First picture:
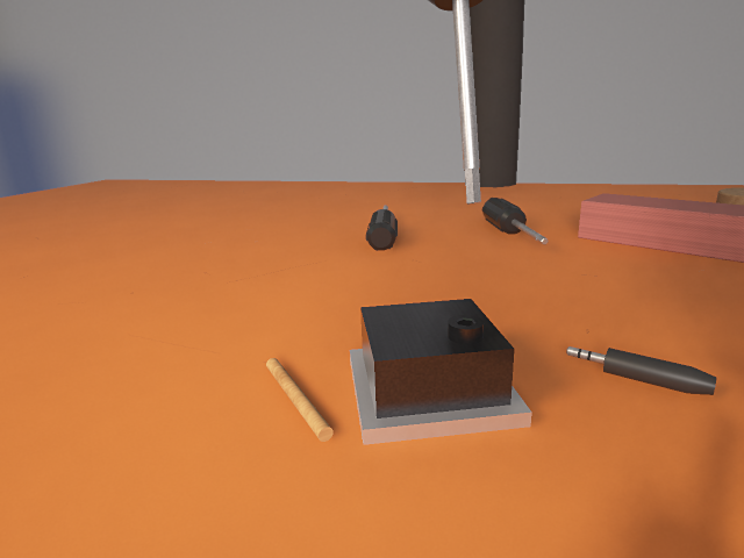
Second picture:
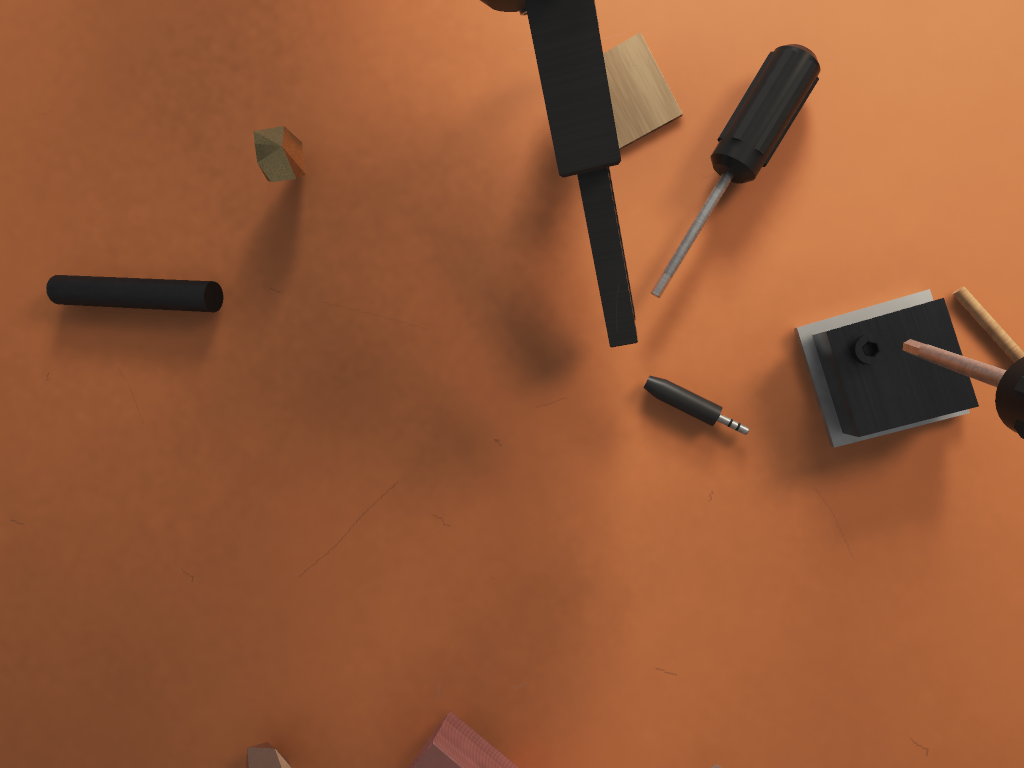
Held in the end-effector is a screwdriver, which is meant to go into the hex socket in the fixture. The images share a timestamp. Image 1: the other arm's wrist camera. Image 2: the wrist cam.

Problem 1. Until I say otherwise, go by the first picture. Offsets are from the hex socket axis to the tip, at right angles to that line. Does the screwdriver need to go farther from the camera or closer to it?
Closer to the camera, by 1.1 mm.
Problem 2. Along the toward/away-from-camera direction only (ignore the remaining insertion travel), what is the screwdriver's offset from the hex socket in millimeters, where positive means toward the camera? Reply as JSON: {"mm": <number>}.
{"mm": -1.1}
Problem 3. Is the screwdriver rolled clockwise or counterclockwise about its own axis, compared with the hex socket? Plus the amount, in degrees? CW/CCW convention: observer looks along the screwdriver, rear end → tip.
clockwise, 16 degrees
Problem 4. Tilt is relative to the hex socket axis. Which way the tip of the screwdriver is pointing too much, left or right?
It points too much to the right.
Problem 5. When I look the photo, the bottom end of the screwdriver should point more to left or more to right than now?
left
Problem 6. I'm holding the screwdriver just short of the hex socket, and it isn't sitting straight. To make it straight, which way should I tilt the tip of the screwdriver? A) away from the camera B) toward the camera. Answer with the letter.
A
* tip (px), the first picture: (474, 203)
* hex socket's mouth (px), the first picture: (465, 321)
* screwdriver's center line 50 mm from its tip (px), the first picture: (462, 28)
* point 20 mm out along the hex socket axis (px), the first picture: (467, 261)
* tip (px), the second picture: (909, 346)
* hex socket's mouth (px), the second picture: (871, 348)
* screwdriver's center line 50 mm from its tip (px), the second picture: (1011, 382)
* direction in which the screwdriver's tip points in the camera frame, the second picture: [0.09, -0.23, 0.97]
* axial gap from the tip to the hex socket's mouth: 37.6 mm
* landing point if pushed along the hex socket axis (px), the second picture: (867, 351)
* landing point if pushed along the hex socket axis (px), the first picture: (470, 320)
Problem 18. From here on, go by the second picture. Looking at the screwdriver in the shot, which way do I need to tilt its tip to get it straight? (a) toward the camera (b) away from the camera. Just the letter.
b
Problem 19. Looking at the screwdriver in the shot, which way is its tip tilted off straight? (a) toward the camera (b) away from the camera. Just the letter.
a
